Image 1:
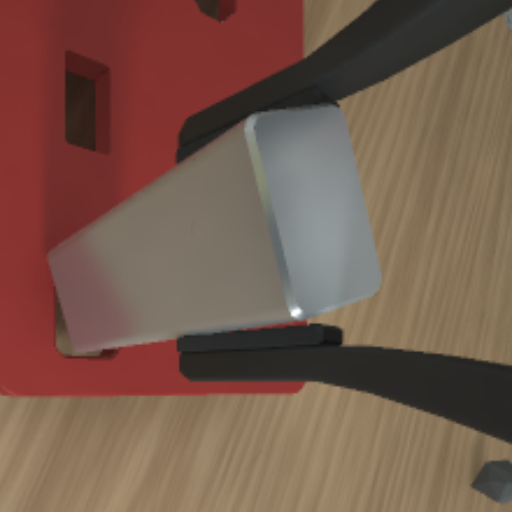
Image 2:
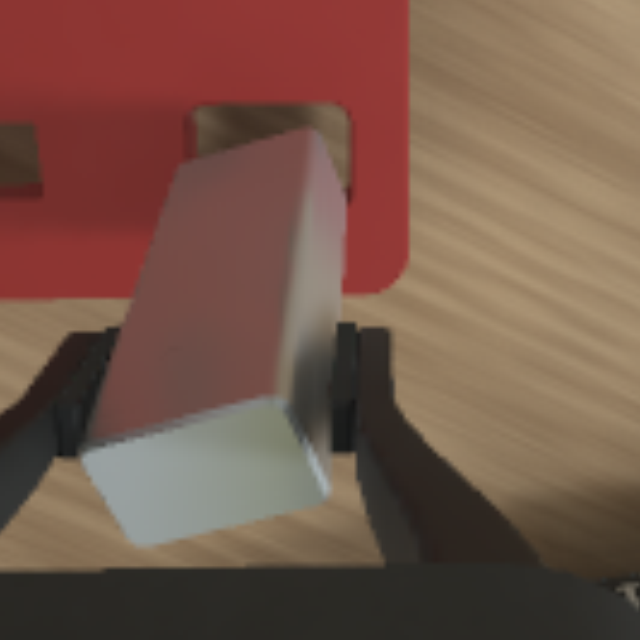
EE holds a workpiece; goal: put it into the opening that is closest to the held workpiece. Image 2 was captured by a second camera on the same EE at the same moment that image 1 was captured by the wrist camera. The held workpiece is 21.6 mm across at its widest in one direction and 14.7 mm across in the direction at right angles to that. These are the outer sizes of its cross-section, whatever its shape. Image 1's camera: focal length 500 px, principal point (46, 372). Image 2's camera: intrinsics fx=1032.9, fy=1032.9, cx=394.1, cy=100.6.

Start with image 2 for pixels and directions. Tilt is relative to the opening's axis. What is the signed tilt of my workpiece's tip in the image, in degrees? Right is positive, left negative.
-2°
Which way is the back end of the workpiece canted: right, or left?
It's canted right.
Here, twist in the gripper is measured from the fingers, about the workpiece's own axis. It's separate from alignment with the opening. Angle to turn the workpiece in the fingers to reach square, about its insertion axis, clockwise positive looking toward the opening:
+17°
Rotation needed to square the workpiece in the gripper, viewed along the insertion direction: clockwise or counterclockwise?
Clockwise
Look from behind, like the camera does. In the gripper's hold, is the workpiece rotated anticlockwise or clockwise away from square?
It's rotated anticlockwise by 17 degrees.
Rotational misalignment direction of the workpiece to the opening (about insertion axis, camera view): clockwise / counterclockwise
counterclockwise
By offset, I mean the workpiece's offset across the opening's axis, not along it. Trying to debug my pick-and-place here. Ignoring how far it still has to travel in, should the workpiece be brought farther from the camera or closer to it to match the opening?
Closer
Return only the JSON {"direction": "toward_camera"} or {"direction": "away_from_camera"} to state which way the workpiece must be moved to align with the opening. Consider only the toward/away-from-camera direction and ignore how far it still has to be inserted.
{"direction": "toward_camera"}
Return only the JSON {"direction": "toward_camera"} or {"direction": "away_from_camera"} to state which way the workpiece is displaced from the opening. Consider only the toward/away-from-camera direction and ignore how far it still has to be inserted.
{"direction": "away_from_camera"}
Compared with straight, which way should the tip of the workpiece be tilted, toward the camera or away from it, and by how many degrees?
Away from the camera, 8°
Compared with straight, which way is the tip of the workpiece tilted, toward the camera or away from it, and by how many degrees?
Toward the camera, 8°
